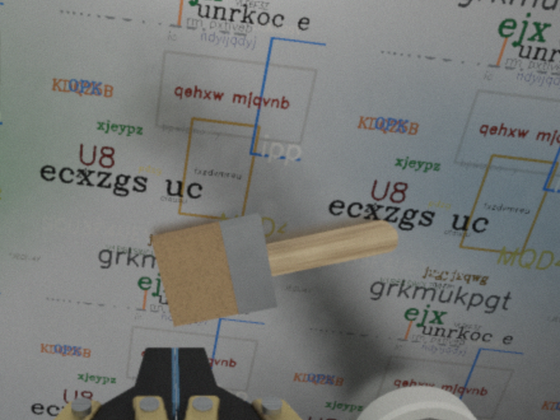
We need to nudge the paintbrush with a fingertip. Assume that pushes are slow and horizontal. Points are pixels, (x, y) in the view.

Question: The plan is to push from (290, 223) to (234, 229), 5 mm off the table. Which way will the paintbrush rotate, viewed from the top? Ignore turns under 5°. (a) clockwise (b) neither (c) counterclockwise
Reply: c
